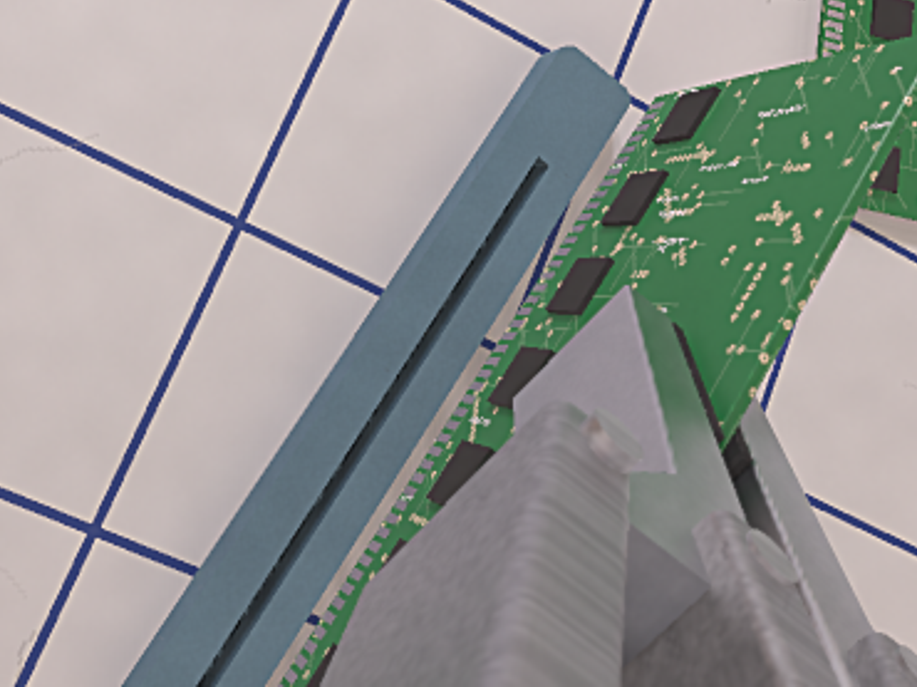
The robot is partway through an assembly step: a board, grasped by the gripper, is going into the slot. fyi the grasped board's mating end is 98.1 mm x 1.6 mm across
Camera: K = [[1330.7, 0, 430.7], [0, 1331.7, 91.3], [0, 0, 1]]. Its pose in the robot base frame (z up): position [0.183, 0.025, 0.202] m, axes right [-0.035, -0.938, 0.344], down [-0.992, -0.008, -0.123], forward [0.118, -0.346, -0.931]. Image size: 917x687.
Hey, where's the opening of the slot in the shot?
(373, 426)
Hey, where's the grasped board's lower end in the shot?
(478, 382)
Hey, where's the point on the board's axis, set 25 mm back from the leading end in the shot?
(565, 397)
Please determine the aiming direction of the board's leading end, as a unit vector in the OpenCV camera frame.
[-0.37, 0.13, 0.92]
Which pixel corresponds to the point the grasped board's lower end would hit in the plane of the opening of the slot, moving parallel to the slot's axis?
(415, 368)
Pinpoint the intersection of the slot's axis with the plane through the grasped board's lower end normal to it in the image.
(431, 447)
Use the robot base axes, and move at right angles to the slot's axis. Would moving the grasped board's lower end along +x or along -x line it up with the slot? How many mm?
8.0 mm -x
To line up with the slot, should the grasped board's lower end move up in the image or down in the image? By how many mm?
9.9 mm down
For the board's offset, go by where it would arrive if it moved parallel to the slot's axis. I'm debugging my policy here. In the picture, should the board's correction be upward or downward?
Downward
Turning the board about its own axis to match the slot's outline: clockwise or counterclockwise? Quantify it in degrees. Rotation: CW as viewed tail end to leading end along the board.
1 degree counterclockwise
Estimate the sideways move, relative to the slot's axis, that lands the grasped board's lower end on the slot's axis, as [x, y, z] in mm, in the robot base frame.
[-8.0, 7.0, 0.0]
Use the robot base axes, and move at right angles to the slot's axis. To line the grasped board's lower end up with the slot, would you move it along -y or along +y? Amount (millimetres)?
7.0 mm +y
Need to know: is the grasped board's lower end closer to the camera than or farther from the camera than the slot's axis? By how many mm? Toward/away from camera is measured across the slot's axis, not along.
4.1 mm farther
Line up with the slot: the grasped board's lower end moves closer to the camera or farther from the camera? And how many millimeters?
4.1 mm closer
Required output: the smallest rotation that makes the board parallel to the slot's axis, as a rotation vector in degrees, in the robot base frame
[-2, 0, 0]
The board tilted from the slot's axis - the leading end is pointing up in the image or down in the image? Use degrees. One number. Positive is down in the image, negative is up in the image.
+1
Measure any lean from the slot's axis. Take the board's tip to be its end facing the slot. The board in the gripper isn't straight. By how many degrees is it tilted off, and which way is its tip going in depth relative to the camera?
2°, tip toward the camera
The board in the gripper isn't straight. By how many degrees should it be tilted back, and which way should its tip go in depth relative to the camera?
2°, tip away from the camera
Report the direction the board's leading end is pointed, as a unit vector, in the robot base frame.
[-0.01, 0.03, -1.00]
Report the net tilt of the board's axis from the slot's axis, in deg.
2
